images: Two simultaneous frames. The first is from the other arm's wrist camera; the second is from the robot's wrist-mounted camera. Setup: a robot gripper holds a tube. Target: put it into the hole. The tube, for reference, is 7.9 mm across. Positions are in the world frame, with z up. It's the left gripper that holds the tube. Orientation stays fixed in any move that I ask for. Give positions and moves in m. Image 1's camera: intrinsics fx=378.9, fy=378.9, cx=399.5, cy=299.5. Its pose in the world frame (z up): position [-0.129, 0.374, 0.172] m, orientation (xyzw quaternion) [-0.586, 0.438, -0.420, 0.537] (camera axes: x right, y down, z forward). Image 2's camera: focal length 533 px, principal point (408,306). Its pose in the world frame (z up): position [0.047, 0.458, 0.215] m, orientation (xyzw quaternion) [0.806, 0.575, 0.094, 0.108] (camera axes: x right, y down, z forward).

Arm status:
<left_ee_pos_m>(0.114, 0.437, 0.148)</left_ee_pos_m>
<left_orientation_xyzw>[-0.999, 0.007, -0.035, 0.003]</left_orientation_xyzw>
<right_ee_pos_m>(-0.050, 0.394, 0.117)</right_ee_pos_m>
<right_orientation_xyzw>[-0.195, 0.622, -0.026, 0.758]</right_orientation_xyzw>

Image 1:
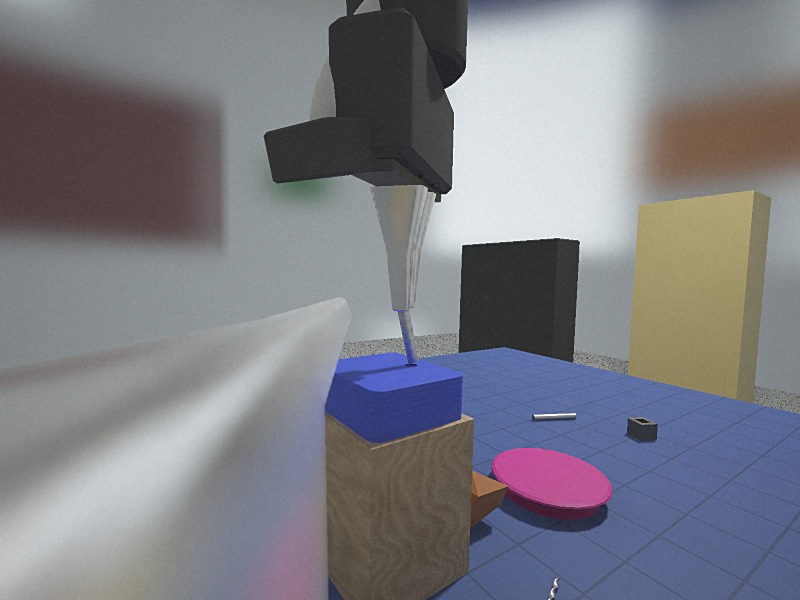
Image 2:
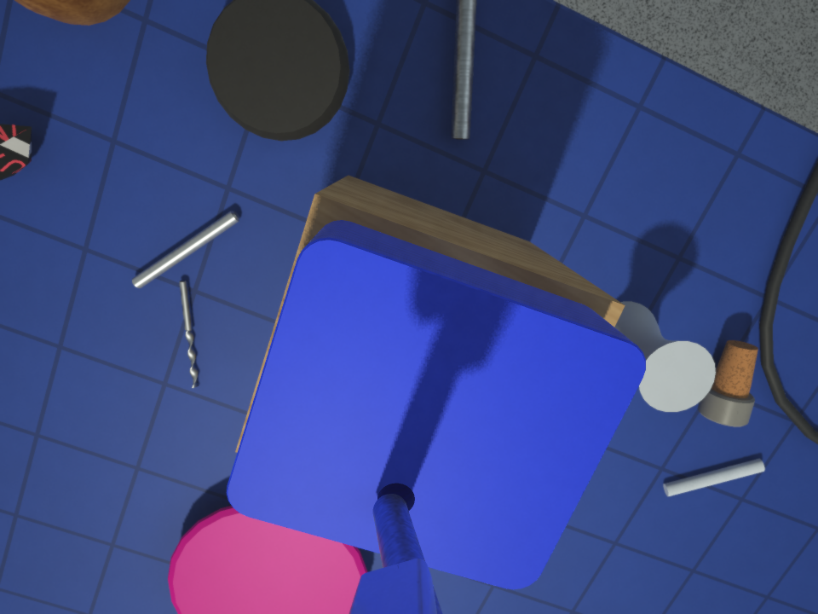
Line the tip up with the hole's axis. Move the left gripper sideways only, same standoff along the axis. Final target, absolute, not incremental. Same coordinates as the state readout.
(0.114, 0.439, 0.148)

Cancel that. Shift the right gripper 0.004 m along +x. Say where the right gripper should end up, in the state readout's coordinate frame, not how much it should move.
(-0.046, 0.394, 0.117)
